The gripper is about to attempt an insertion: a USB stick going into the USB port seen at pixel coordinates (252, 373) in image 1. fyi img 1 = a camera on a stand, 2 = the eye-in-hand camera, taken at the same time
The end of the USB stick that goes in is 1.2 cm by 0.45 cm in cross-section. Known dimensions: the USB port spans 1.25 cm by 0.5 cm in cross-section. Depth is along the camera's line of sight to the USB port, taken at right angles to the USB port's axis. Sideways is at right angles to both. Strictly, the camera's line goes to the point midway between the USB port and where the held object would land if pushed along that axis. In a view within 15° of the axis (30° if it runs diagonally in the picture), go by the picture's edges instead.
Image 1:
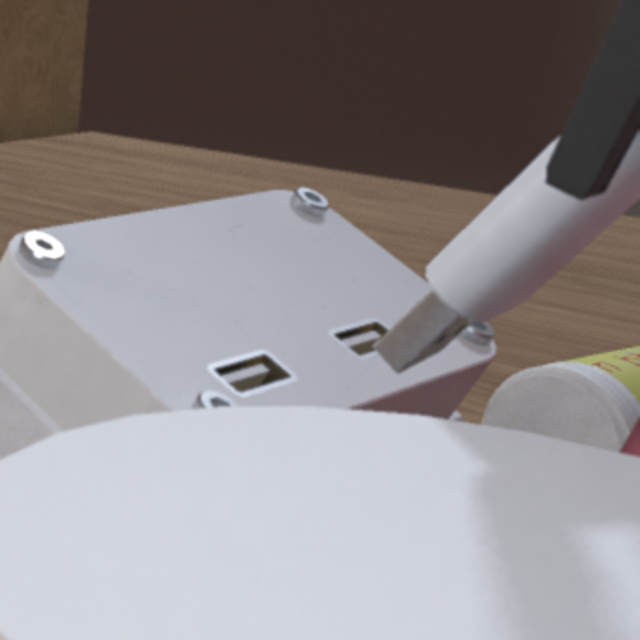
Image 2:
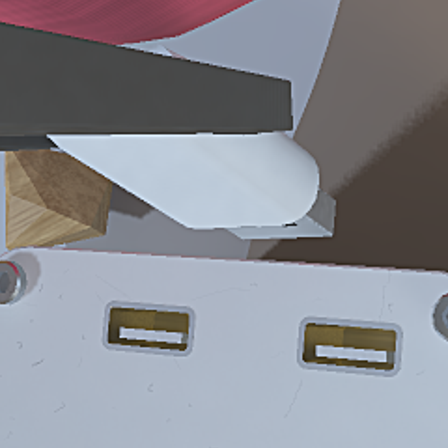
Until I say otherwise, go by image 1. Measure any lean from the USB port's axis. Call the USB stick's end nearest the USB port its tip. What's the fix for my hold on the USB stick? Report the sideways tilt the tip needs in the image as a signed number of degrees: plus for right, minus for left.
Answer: 10°
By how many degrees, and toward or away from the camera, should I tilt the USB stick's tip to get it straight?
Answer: 4 degrees, toward the camera.
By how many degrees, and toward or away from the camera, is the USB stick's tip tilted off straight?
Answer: 4 degrees, away from the camera.
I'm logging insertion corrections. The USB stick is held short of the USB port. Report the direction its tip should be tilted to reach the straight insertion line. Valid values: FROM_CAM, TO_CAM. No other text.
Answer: TO_CAM
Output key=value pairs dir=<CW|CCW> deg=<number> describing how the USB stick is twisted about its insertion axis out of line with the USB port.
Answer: dir=CCW deg=5
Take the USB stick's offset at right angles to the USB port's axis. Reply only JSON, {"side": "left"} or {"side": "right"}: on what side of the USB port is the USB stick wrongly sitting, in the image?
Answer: {"side": "right"}
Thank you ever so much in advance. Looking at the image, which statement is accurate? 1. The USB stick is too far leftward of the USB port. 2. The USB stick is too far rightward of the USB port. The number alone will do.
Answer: 2
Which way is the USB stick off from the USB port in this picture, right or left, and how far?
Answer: Right, 14.1 mm
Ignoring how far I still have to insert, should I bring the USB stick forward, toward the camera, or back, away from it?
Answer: I should bring it back.
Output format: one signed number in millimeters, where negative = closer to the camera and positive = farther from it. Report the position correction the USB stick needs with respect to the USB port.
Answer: 2.7
